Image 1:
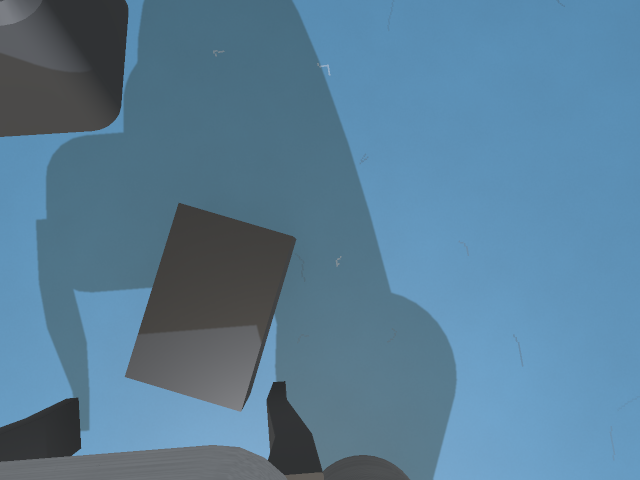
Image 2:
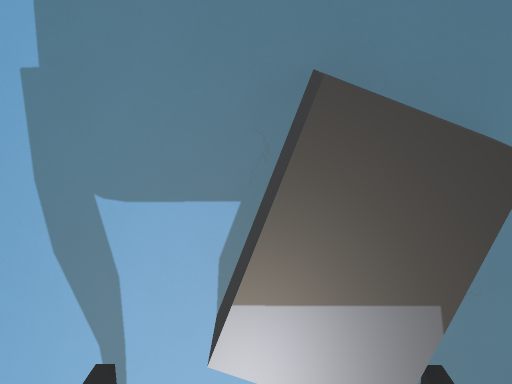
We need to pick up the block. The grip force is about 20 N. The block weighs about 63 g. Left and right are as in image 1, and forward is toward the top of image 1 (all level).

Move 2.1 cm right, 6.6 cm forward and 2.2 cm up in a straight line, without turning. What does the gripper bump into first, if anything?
Nothing
